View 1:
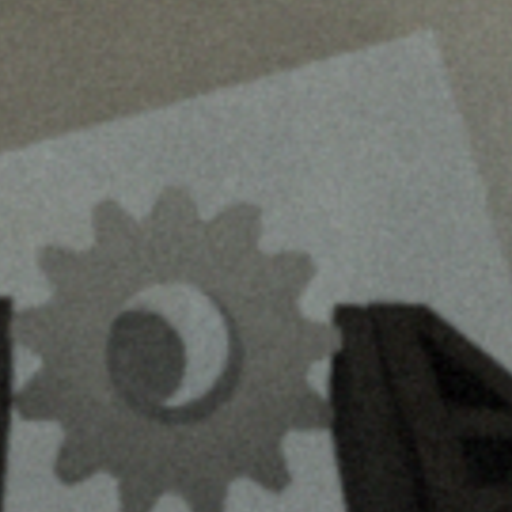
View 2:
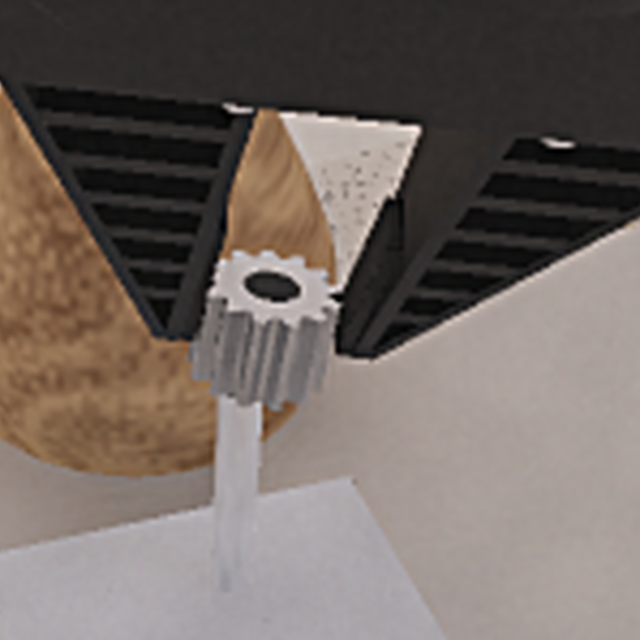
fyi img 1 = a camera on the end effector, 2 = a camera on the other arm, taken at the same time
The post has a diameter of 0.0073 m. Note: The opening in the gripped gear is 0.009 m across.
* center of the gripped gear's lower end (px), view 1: (166, 342)
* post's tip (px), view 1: (138, 359)
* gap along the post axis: 2 mm
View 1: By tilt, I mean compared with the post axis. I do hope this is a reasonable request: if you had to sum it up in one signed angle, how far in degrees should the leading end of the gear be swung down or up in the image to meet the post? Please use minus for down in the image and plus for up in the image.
+4°
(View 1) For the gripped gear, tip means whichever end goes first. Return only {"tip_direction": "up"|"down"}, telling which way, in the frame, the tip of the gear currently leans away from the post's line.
{"tip_direction": "down"}
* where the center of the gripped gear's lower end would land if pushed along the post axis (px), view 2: (254, 378)
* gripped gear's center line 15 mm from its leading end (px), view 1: (174, 353)
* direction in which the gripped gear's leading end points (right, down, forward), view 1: [0.02, 0.22, 0.98]
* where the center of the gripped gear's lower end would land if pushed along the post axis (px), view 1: (168, 339)
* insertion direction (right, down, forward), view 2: [0.02, 0.72, 0.69]
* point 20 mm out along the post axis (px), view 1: (105, 400)
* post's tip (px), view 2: (241, 384)
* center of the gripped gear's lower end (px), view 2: (255, 369)
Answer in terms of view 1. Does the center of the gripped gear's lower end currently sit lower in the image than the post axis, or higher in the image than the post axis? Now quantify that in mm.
higher, 1 mm
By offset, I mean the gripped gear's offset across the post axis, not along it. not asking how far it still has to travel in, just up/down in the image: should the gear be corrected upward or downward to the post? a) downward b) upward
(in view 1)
a
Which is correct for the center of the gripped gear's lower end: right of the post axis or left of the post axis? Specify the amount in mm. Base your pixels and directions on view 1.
right, 2 mm
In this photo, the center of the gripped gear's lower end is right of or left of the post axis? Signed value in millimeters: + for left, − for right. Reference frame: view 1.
-2
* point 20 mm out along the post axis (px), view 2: (246, 280)
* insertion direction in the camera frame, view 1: [0.14, 0.14, 0.98]
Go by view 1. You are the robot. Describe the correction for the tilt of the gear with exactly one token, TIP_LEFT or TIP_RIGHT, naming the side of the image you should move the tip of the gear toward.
TIP_RIGHT
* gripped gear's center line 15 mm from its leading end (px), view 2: (272, 288)
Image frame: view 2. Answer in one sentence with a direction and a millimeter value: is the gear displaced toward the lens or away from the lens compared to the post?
It is displaced 2 mm away from the lens.
